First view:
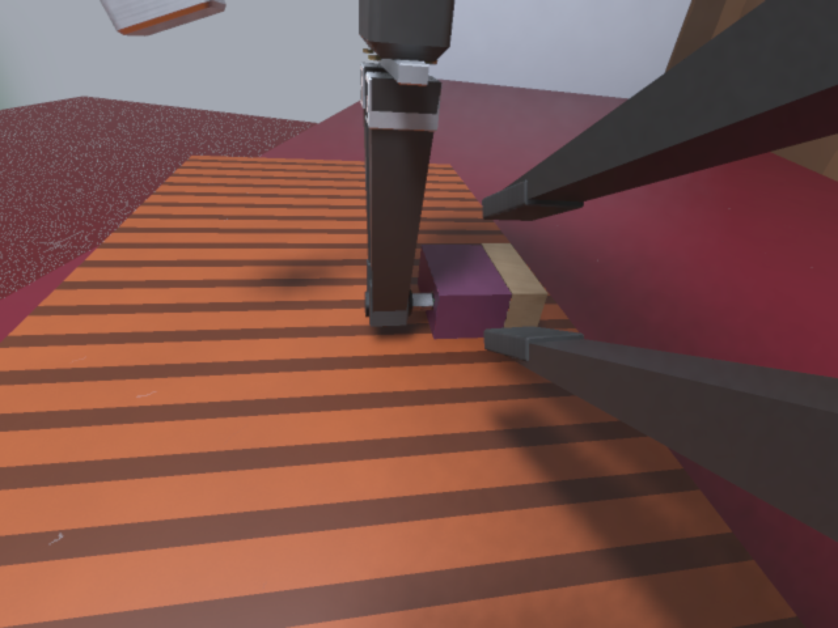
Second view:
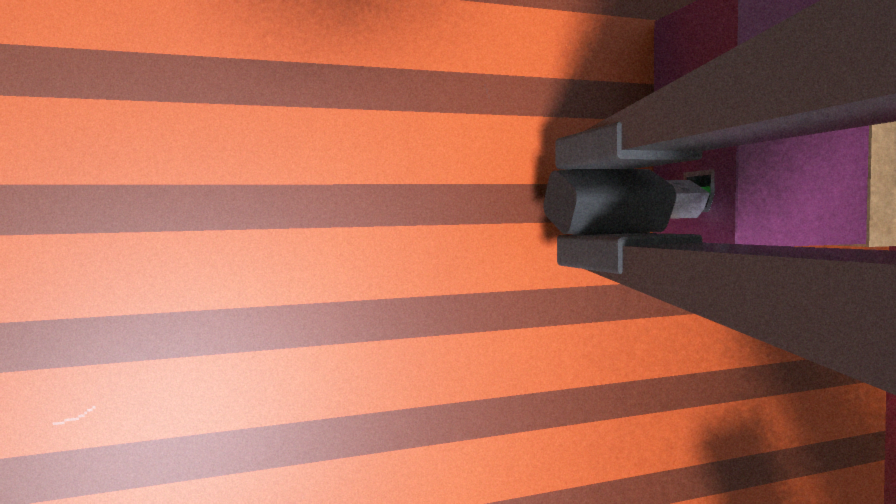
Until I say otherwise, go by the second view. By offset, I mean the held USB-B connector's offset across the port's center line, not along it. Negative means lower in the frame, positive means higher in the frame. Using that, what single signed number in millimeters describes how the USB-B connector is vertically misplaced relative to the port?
-2 mm
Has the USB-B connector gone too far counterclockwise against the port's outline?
No
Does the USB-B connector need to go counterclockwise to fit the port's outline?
Yes
